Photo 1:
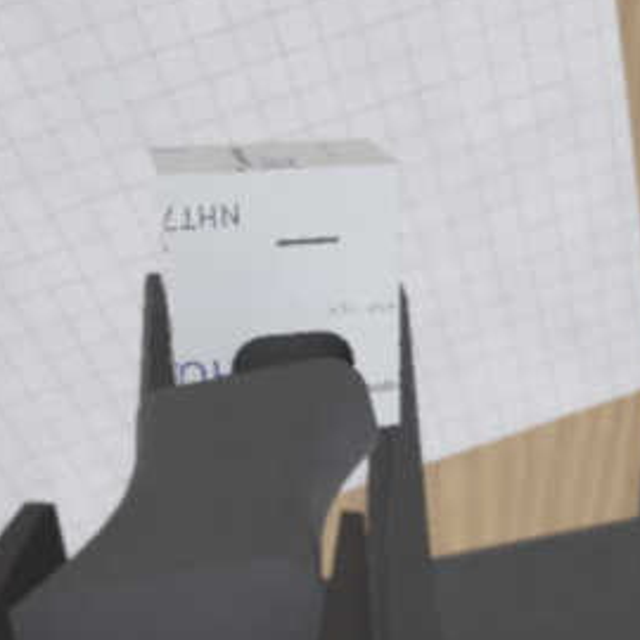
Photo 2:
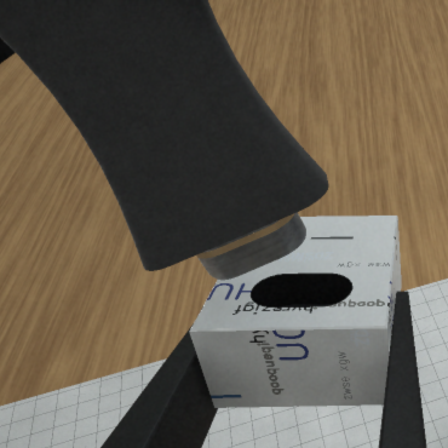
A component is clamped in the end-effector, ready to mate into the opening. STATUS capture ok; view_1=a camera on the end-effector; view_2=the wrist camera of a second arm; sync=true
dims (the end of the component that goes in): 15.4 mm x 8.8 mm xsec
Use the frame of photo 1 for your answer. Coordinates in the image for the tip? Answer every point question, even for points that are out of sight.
[266, 403]
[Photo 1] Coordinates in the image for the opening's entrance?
[293, 367]
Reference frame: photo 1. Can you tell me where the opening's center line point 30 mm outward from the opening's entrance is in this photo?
[346, 473]
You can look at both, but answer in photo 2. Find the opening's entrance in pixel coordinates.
[302, 289]
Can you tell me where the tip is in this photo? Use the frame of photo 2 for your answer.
[260, 253]
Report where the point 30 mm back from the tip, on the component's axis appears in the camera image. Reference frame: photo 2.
[134, 51]
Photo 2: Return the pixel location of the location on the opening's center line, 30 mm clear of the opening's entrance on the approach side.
[267, 97]
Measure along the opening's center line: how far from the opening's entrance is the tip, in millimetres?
7.5 mm
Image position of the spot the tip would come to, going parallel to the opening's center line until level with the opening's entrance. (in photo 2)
[269, 294]
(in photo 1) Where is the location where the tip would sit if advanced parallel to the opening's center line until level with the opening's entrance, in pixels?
[256, 380]
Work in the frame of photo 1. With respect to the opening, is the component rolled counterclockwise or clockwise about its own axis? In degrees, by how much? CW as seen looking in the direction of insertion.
Counterclockwise, 13°
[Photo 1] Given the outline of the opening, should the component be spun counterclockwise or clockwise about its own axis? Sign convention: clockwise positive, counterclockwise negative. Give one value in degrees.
13
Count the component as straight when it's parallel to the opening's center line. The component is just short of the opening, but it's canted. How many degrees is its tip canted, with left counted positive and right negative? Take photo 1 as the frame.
-18°
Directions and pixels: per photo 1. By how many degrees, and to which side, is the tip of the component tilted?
18° to the right
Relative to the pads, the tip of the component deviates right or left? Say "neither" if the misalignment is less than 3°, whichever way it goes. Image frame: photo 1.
neither
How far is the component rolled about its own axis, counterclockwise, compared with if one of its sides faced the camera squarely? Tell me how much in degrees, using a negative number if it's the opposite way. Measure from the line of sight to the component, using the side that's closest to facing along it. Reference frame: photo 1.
35
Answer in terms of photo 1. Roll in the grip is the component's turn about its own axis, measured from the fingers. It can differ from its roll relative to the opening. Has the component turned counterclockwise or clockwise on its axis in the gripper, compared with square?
Counterclockwise
